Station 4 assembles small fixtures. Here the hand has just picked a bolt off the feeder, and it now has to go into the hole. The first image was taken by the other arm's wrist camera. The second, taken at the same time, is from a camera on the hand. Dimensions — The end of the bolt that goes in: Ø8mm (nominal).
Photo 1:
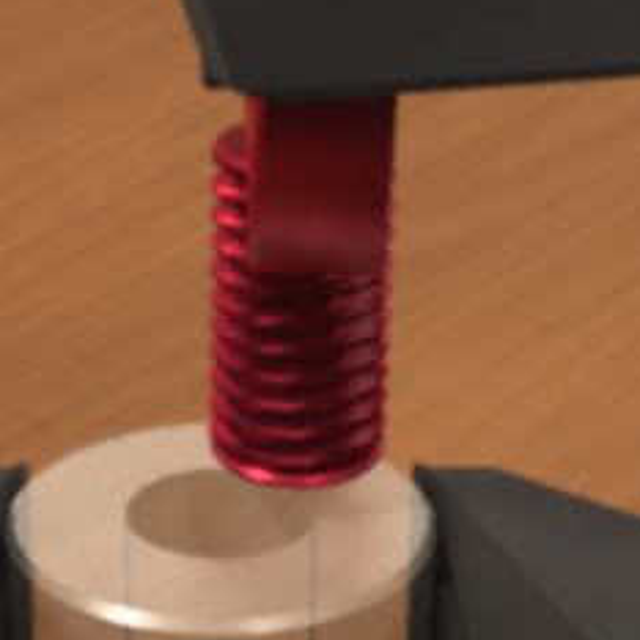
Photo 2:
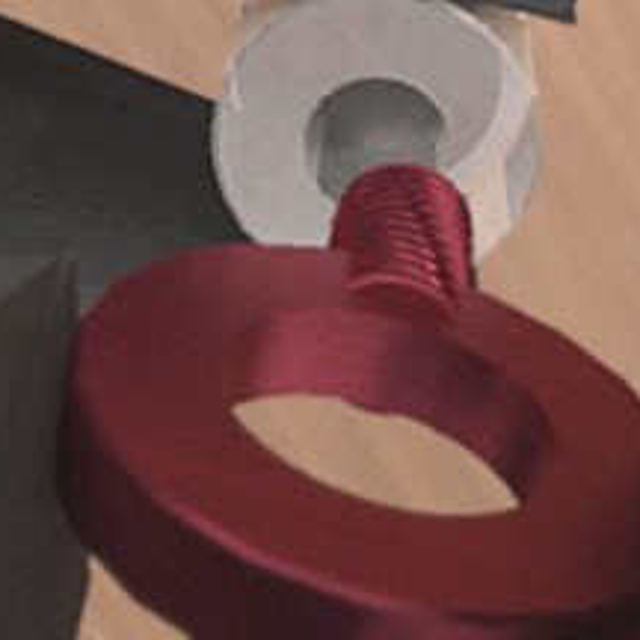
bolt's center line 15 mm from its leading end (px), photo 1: [304, 127]
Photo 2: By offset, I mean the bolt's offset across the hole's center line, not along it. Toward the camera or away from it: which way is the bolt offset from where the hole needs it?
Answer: Away
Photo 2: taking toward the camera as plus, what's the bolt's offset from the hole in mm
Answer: -3.8 mm
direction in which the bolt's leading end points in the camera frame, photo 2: [0.05, -0.29, 0.96]
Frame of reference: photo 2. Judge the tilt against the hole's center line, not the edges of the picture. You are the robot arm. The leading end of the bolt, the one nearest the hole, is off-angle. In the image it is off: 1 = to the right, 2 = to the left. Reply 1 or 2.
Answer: 1
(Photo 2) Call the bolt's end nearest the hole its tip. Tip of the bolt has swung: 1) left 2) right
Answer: 2
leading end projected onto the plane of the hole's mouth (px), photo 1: [295, 484]
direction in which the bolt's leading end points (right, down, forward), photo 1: [-0.01, 0.94, 0.34]
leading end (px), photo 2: [402, 224]
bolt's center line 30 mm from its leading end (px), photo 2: [367, 530]
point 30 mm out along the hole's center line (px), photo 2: [357, 425]
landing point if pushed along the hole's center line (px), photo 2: [403, 211]
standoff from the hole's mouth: 1.7 mm
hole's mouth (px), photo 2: [376, 147]
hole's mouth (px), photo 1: [220, 511]
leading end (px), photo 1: [296, 449]
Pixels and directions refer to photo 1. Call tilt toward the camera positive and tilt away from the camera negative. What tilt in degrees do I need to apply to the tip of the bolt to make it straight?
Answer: +2°
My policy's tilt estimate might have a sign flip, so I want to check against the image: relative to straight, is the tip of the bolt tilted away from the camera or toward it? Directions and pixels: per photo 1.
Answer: The tip is tilted away from the camera.
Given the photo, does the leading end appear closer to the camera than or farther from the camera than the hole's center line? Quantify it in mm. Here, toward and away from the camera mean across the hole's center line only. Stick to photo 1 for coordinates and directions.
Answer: farther, 2.6 mm
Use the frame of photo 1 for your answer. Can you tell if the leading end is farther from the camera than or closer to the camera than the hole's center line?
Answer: farther
